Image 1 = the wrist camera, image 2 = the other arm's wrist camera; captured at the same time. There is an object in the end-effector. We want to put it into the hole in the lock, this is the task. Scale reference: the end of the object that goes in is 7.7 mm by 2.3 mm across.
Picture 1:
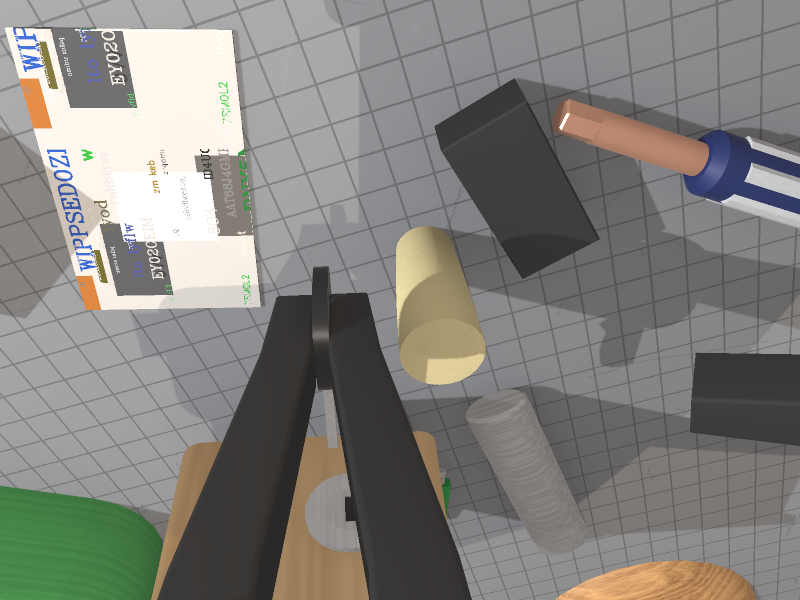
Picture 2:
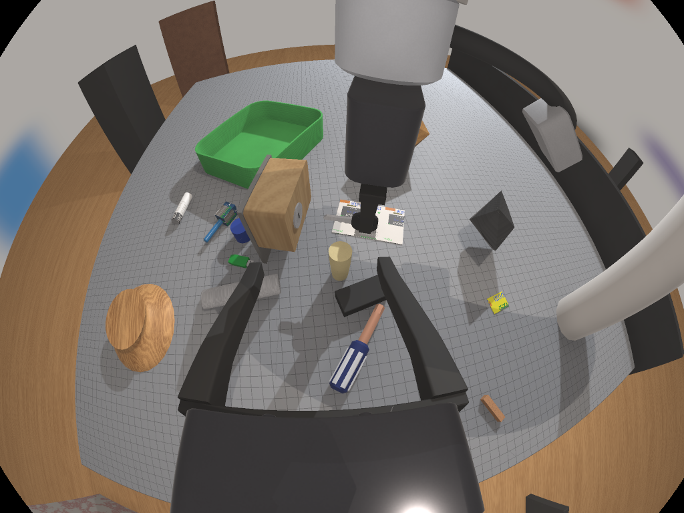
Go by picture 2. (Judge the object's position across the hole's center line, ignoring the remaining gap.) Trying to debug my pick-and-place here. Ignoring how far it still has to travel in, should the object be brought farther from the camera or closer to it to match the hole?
Closer

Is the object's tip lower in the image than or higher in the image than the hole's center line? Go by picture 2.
Higher

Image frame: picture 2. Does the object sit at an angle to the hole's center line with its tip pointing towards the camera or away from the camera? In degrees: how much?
Away, 1°

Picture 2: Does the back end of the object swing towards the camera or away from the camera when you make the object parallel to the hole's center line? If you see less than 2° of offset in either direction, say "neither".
neither

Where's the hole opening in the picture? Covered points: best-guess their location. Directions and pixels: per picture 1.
x=350, y=508

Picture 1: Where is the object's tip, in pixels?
x=333, y=444

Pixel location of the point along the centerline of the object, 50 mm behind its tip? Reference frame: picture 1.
x=320, y=290

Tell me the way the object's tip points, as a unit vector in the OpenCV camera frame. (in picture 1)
[0.00, 0.79, 0.62]

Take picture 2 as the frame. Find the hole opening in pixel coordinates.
x=298, y=215

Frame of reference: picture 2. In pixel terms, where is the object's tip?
x=323, y=217

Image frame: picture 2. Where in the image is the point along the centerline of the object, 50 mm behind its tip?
x=375, y=223

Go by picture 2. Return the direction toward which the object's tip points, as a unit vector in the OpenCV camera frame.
[-0.99, -0.13, 0.07]

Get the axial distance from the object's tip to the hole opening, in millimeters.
24 mm

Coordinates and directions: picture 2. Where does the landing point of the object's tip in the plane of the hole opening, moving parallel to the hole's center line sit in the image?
x=300, y=214

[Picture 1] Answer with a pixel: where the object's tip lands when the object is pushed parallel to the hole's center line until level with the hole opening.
x=338, y=502
